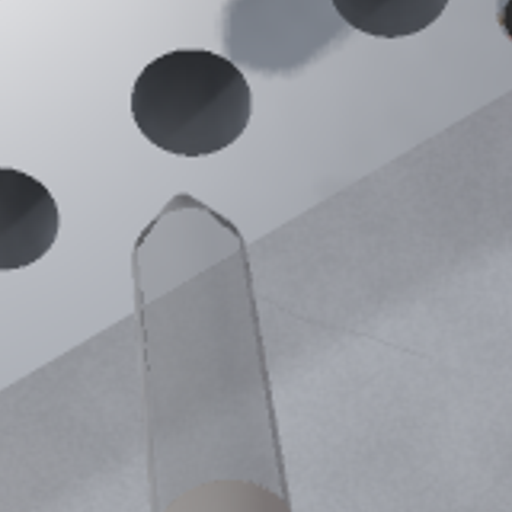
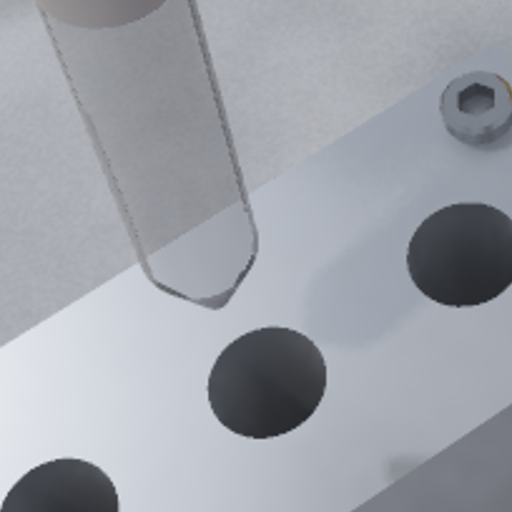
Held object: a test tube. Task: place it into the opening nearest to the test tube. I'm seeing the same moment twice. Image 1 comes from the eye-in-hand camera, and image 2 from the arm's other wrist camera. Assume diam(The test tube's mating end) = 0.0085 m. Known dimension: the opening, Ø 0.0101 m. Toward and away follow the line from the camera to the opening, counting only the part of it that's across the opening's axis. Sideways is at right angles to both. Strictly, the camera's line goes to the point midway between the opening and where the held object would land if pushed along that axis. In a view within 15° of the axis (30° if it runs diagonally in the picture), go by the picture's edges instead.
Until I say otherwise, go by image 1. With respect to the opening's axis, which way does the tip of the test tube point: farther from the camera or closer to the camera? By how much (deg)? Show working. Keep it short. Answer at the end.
Tip at [182, 205]
30 mm back along its center line: [213, 452]
If it were straight, that would be at [160, 466]
The difference has a component of 15.3 px closer to the camera
At about 13.21 px/mm, that's 15.3 / 13.21 = 1.2 mm
Its tail end leans asin(1.2 / 30) = 2° that way, so its tip points farther from the camera
Final answer: 2° farther
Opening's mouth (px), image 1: [191, 103]
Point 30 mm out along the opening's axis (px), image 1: [173, 318]
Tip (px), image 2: [215, 297]
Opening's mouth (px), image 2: [267, 381]
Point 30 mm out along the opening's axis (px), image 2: [157, 202]
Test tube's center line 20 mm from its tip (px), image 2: [166, 149]
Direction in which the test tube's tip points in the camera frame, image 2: [-0.02, 0.48, 0.88]
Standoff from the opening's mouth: 15.6 mm
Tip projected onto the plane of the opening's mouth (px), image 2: [266, 381]
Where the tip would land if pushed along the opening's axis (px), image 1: [191, 102]
